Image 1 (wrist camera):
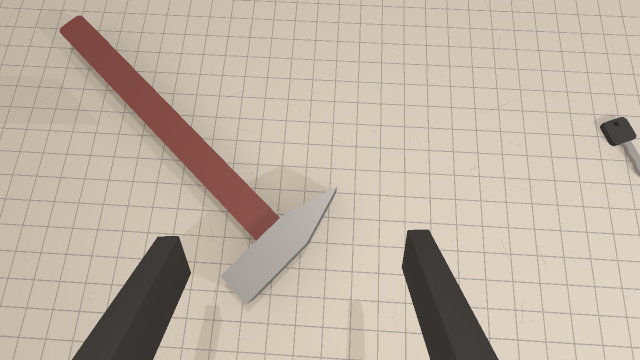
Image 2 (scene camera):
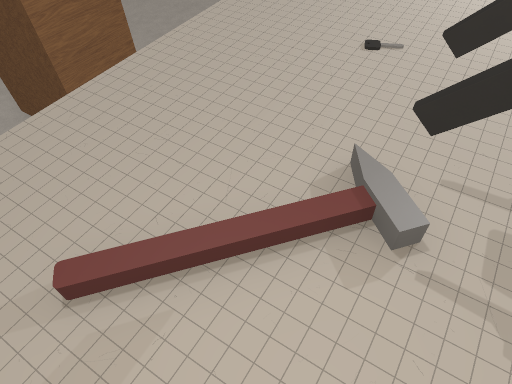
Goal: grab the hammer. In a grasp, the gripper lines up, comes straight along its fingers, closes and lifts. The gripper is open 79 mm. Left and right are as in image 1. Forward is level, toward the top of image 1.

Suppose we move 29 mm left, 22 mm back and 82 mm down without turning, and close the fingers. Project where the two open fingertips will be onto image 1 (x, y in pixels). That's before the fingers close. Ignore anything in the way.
[192, 294] and [324, 291]

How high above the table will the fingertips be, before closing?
24 mm

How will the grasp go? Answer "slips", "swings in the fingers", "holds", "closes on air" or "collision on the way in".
slips
